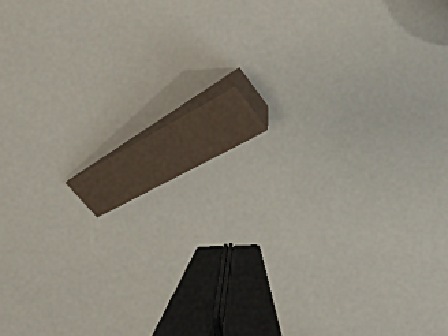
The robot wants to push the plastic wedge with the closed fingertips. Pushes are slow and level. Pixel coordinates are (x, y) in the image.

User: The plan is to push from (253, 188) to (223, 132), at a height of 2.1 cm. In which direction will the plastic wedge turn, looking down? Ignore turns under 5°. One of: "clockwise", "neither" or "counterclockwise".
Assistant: counterclockwise
